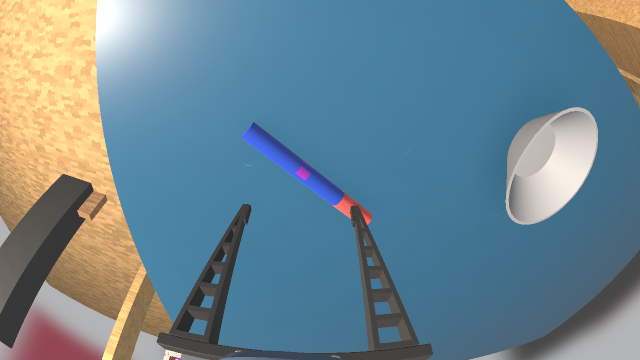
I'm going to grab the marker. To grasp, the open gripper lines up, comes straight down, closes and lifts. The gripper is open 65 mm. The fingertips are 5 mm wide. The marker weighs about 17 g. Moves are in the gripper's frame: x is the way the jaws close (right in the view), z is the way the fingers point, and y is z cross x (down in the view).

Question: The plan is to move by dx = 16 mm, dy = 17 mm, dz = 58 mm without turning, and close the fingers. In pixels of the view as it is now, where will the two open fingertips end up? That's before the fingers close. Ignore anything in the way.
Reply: (285, 178) and (360, 179)

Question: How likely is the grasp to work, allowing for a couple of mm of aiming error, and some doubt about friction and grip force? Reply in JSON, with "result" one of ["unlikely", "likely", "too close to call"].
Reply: {"result": "too close to call"}

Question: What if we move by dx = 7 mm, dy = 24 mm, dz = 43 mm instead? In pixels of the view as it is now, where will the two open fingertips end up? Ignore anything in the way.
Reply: (273, 194) and (350, 195)

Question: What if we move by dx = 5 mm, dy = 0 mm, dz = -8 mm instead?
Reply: (255, 215) and (359, 217)

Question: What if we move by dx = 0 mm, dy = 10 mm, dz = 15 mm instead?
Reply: (257, 203) and (346, 204)

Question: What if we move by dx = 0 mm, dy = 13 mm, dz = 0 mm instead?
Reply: (253, 220) and (348, 222)

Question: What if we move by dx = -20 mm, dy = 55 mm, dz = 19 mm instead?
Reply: (242, 239) and (318, 241)

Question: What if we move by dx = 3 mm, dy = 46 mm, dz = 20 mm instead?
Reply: (267, 231) and (346, 233)

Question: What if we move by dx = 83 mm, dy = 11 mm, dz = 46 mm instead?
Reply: (365, 181) and (436, 182)
